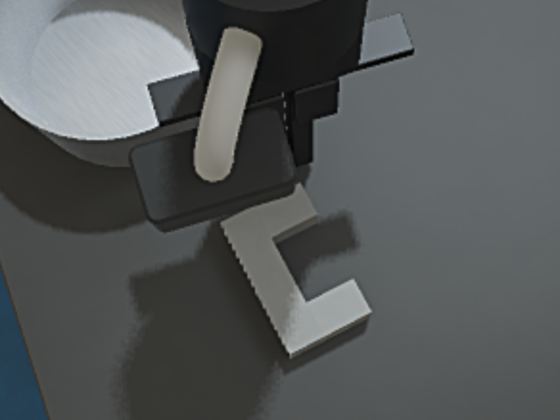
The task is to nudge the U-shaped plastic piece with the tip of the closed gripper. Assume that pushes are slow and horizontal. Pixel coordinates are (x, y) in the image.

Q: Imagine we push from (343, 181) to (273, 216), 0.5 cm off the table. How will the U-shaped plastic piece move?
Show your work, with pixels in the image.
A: In the image, it goes mostly left.
The center of mass is at (288, 273).
The push's line passes above the center of mass.
Pushing left, above the center of mass, turns it counterclockwise.
Answer: It slides, and turns counterclockwise by about 30° (seen from above).
